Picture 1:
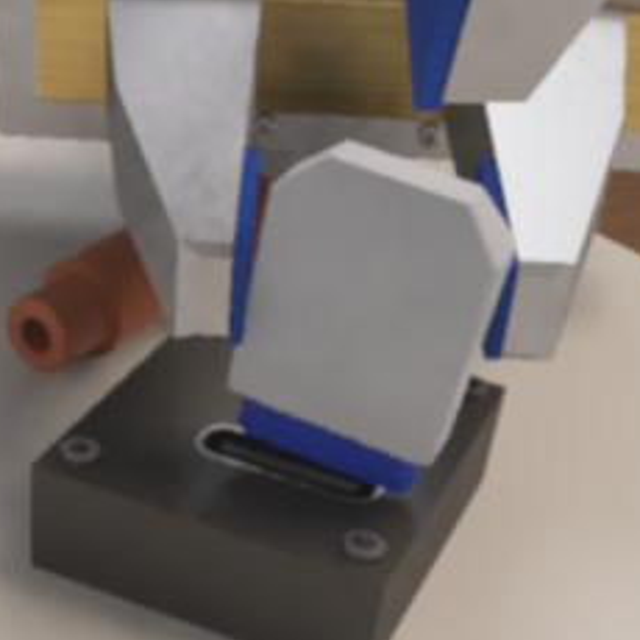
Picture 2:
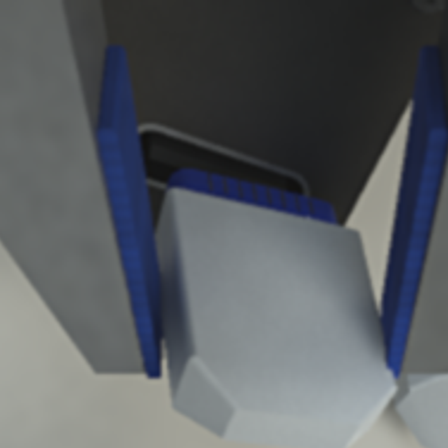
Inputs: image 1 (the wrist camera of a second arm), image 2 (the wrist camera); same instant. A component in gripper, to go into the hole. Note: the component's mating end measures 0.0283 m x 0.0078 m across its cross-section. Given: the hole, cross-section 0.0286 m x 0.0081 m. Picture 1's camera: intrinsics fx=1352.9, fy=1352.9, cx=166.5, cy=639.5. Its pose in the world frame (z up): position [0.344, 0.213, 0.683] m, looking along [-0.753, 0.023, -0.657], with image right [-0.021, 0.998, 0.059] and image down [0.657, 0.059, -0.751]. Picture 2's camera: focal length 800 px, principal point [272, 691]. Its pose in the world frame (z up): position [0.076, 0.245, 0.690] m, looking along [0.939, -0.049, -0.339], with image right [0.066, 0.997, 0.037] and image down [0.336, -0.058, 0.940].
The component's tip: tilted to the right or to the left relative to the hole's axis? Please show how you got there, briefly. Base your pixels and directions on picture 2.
Tip at [251, 206]
30 mm back along its center line: [278, 354]
If it were straight, that would be at [257, 353]
The difference has a component of 20.6 px to the right
At about 6.66 px/mm, that's 20.6 / 6.66 = 3.1 mm
Its back end leans asin(3.1 / 30) = 6° that way, so its tip points to the left
=> Left
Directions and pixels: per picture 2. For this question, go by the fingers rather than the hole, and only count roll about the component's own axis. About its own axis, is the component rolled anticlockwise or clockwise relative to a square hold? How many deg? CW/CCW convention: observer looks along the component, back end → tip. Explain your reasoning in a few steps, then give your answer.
Across its tip, its midline runs from [166, 186] to [330, 224]
Square in the fingers, that would run from [165, 215] to [337, 197]
So it's rolled about 21° clockwise
=> 21° clockwise
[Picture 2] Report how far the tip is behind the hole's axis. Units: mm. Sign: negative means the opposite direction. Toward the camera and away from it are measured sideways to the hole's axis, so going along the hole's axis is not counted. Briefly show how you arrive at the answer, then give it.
Picture 2: tip at [251, 206], hole at [219, 177]
Picture 1: tip at [325, 450], hole at [289, 462]
Let g be the gap along the axis, d the offset away from picture 2's camera, and s the offset to the right in picture 2
s ≈ 5.1 mm
In picture 2 it looks 3.9 mm out along the axis: 0.61 g + 0.79 d - 0.02 s = 3.9
In picture 1 it looks 2.4 mm out along the axis: 0.84 g - 0.55 d + 0.02 s = 2.4
Solving: g = 4.0 mm, d = 2.0 mm
=> +2.0
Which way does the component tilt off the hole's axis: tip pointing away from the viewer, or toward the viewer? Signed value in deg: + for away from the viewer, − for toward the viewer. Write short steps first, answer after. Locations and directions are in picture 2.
If it were straight, the component would be seen about 39° from end-on
It's seen about 40° from end-on
Its back end leans 40 - 39 = 1° away from the viewer, so its tip points toward the viewer
=> -1
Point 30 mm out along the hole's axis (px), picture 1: [314, 282]
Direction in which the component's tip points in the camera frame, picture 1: [-0.16, 0.73, 0.67]
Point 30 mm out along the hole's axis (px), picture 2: [222, 323]
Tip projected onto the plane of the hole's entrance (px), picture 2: [251, 188]
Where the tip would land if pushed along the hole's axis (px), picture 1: [322, 472]
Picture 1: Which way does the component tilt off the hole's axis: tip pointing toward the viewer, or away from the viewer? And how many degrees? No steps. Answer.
1° away
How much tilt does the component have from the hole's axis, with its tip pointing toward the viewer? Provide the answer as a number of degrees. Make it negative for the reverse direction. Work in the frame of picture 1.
-1
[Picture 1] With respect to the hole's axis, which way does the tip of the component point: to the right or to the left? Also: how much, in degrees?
6° left
